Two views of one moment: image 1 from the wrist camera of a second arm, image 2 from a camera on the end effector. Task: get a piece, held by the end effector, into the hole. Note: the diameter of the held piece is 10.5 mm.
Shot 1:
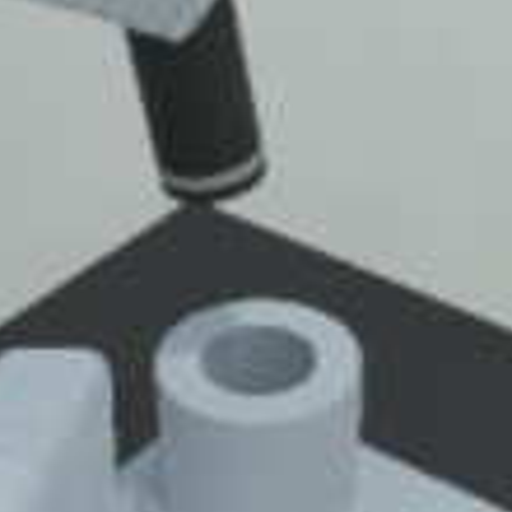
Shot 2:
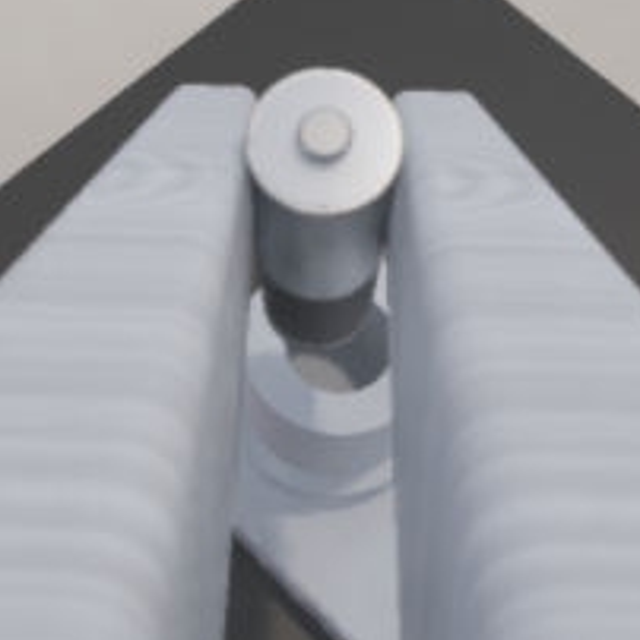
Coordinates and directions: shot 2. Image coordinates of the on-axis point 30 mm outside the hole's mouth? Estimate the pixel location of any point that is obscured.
[355, 221]
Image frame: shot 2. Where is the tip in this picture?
[317, 299]
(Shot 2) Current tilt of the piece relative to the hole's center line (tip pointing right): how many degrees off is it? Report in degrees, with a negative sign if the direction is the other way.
+0.4
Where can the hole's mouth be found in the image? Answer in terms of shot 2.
[339, 340]
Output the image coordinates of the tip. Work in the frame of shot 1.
[214, 178]
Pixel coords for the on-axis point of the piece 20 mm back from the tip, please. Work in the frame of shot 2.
[320, 240]
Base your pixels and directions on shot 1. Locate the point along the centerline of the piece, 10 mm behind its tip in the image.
[194, 86]
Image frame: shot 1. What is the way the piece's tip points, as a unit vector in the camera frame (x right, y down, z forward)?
[0.15, 0.76, 0.63]
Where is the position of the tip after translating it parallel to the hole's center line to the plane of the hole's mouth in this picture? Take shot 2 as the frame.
[311, 370]
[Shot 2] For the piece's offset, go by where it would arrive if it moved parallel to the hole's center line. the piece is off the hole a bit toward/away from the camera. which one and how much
toward, 3.8 mm
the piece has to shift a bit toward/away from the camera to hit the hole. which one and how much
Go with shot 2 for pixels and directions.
away, 3.8 mm
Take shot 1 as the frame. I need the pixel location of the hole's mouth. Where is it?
[258, 359]
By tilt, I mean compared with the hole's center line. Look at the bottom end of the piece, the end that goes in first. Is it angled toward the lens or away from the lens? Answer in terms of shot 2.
away
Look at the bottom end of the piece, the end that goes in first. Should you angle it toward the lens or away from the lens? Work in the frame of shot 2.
toward
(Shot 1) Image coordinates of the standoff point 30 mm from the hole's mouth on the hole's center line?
[251, 99]
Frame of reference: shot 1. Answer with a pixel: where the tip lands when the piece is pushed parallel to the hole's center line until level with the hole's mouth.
[221, 344]
